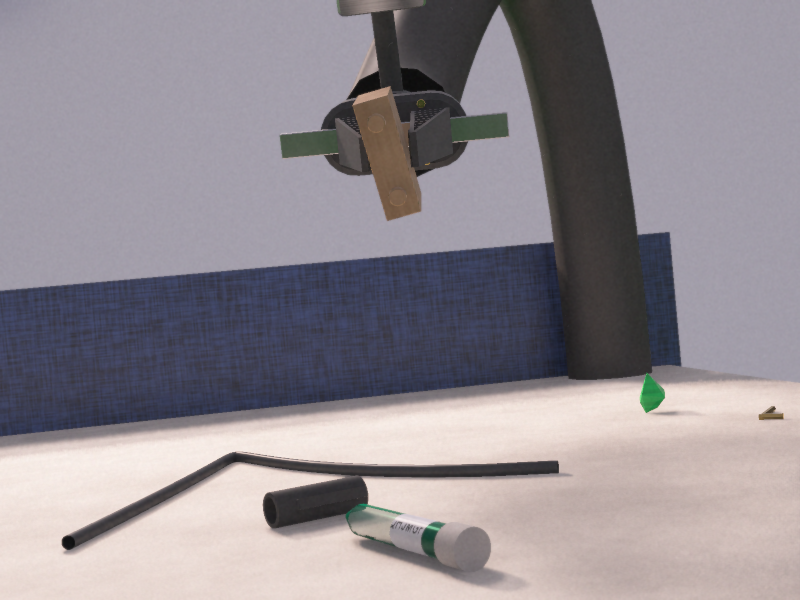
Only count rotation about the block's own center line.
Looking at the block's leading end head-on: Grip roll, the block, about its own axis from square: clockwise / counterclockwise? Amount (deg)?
counterclockwise, 11 degrees
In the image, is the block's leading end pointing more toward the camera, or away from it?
toward
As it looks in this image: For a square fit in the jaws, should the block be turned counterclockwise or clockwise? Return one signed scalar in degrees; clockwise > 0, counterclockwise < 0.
11
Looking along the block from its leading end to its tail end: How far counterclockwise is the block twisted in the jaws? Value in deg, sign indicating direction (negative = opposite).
11
